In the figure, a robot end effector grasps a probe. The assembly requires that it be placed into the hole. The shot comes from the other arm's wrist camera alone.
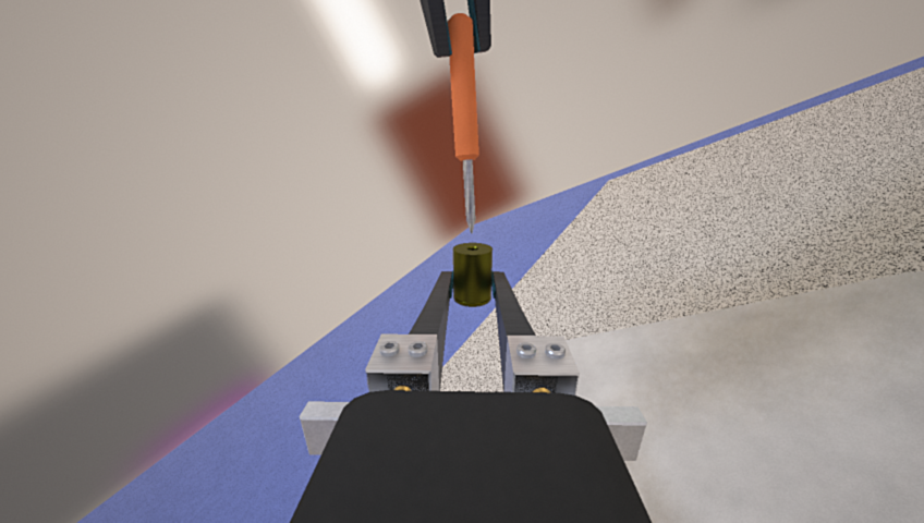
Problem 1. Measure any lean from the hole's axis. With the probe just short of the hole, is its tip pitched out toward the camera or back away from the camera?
Out toward the camera

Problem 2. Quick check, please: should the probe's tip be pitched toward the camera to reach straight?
No

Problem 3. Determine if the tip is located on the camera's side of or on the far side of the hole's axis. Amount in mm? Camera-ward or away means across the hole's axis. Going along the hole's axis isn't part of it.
far side, 2 mm

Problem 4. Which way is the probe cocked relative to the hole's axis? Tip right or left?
right

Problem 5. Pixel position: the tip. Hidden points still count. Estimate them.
x=471, y=233

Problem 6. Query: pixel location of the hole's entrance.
x=472, y=248

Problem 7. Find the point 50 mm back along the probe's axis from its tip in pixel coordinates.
x=465, y=128

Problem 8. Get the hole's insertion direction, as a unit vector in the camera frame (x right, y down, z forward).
[0.00, 0.94, 0.35]

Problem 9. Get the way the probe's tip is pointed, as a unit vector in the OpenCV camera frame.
[0.06, 0.97, 0.22]

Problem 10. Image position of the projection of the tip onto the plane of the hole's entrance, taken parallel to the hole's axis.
x=471, y=247

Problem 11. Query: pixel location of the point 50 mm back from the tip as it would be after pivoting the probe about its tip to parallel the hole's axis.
x=472, y=126
